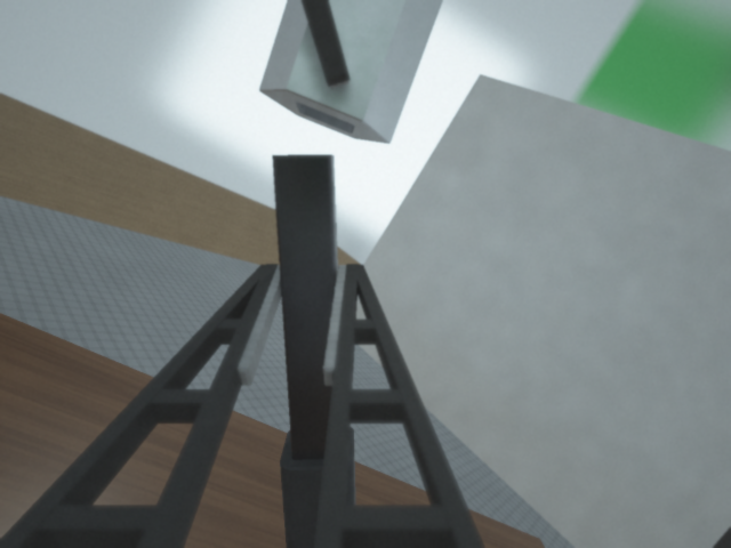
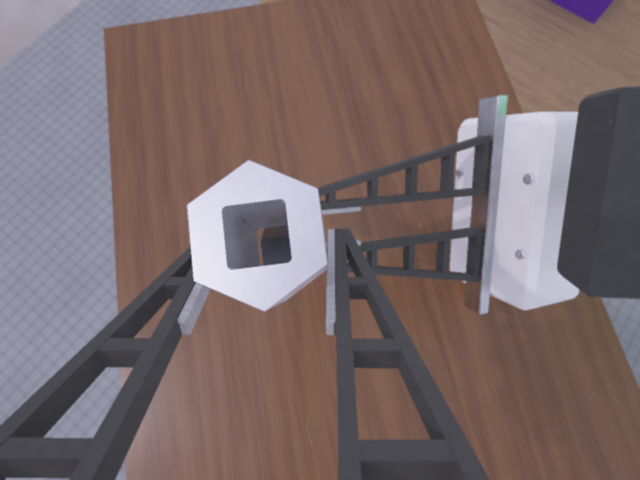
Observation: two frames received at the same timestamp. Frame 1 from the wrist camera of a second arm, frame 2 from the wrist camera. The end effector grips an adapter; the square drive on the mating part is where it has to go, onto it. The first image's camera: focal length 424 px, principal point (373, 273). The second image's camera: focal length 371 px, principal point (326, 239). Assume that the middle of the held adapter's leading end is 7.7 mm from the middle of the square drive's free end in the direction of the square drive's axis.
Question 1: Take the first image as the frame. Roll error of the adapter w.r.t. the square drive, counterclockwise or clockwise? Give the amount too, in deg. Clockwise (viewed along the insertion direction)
Counterclockwise, 3°
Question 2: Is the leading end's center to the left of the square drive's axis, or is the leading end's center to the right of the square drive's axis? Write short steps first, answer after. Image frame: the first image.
Leading end at (325, 118), square drive at (304, 154)
Gap along the axis ≈ 7.7 mm
Pushed straight on, it lands at (327, 154)
Its miss has a component of 22.1 px right
Scale that way ≈ 4.48 px/mm
Offset = 22.1 / 4.48 = 4.9 mm
=> Right
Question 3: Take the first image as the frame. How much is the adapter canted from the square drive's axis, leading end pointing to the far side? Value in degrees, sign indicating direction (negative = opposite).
-3
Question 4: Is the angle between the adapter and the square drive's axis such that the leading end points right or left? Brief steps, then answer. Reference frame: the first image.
Leading end at (325, 118)
20 mm back along its center line: (356, 27)
If it were straight, that would be at (322, 17)
The difference has a component of 34.8 px right
At about 4.73 px/mm, that's 34.8 / 4.73 = 7.4 mm
Its tail end leans asin(7.4 / 20) = 22° that way, so its leading end points left
=> Left
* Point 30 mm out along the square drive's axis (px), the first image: (297, 5)
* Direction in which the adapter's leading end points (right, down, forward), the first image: [-0.35, 0.93, 0.14]
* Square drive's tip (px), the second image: (282, 256)
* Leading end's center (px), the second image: (280, 247)
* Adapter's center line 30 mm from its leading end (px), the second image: (261, 237)
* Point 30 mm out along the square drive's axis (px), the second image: (280, 293)
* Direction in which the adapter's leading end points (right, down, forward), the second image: [0.01, 0.10, 0.99]
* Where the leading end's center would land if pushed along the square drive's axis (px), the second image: (281, 241)
